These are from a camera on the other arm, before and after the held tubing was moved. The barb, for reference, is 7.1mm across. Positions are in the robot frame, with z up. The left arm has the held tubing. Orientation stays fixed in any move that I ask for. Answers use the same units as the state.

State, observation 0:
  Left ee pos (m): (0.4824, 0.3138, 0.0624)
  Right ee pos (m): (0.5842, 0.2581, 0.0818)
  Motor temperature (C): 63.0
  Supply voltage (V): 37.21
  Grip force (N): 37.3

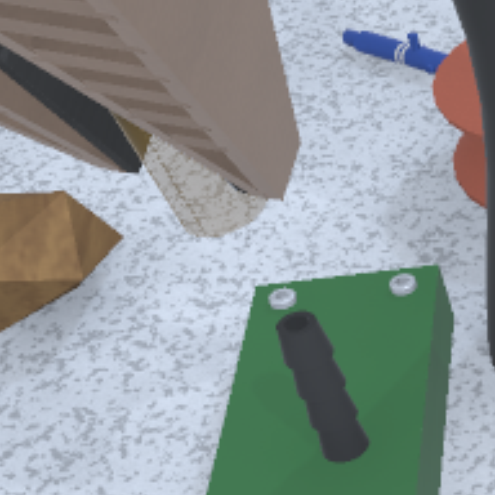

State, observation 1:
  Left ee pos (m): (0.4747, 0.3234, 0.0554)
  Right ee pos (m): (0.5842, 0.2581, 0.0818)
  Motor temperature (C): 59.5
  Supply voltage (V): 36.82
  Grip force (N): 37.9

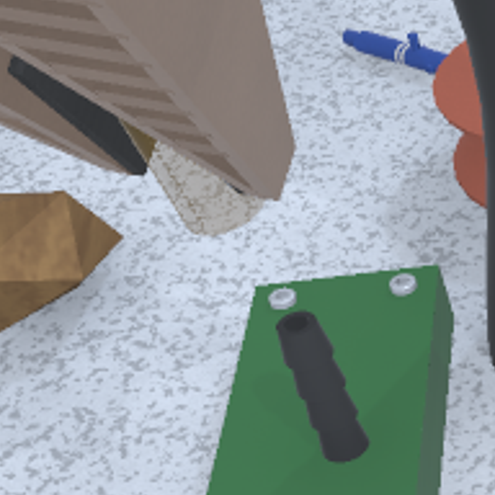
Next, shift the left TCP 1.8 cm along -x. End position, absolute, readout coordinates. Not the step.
(0.4567, 0.3234, 0.0554)
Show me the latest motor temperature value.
59.5 C
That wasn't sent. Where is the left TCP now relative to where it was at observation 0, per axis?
(-0.0077, 0.0096, -0.0070)
